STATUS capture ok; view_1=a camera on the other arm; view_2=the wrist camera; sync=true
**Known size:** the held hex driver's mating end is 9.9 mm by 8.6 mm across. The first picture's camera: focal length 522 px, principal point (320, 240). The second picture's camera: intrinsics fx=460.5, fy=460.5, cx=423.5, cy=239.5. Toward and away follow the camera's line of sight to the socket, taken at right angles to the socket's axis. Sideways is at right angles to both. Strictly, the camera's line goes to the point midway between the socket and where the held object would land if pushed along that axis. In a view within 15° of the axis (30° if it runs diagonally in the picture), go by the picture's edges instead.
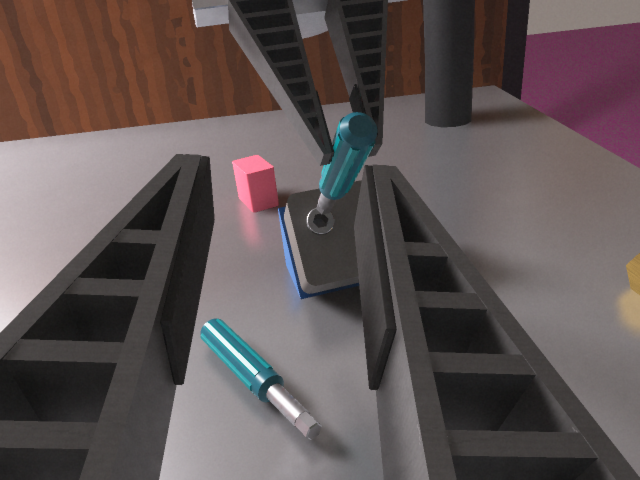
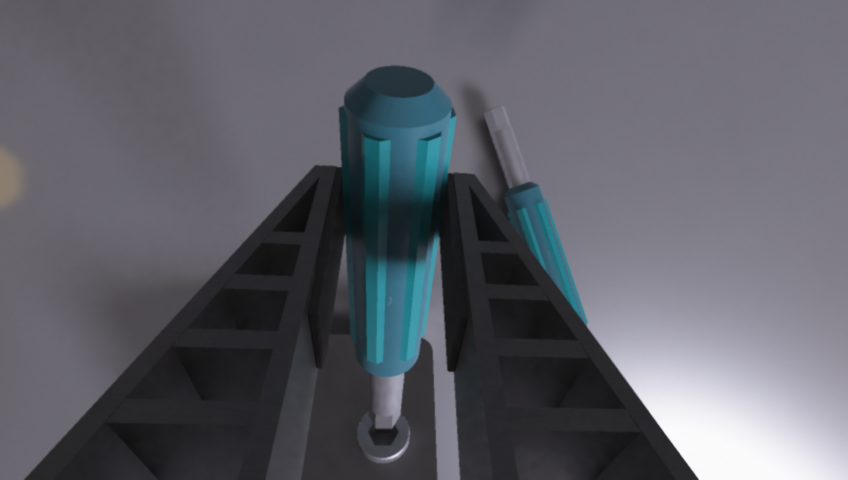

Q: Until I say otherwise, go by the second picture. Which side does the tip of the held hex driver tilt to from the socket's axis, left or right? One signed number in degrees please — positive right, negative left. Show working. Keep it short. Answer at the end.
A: Tip at (384, 415)
50 mm back along its center line: (388, 321)
If it were straight, that would be at (388, 321)
The difference has a component of 0.0 px right
At about 4.2 px/mm, that's 0.0 / 4.2 = 0.0 mm
Its tail end leans asin(0.0 / 50) = 0° that way
Answer: 0

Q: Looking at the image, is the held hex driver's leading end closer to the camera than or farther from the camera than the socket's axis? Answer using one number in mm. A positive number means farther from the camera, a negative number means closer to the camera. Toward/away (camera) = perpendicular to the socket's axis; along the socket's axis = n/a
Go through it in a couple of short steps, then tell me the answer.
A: The second picture: tip at (384, 415), socket at (383, 431)
The first picture: tip at (323, 207), socket at (320, 220)
Let g be the gap along the axis, d the offset away from the second picture's camera, and s the offset to the right in the second picture
s ≈ 0.0 mm
In the second picture it looks 4.6 mm out along the axis: 0.39 g + 0.92 d = 4.6
In the first picture it looks 7.9 mm out along the axis: 0.32 g - 0.74 d - 0.59 s = 7.9
Solving: g = 18.3 mm, d = -2.8 mm
Answer: -2.8

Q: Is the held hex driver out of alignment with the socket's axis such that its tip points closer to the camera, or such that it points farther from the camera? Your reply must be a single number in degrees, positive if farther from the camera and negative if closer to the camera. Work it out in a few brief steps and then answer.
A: If it were straight, the held hex driver would be seen about 25° from end-on
It's seen about 25° from end-on
Its tail end leans 25 - 25 = 0°
Answer: 0
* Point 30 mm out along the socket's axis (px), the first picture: (327, 205)
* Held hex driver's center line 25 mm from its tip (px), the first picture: (329, 194)
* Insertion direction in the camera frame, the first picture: [-0.13, 0.26, 0.96]
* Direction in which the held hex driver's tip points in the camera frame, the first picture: [-0.13, 0.26, 0.96]
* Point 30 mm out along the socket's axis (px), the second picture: (385, 389)
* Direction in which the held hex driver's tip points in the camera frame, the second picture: [-0.08, 0.71, 0.70]
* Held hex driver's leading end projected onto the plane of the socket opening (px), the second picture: (383, 439)
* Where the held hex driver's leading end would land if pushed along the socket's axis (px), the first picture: (319, 216)
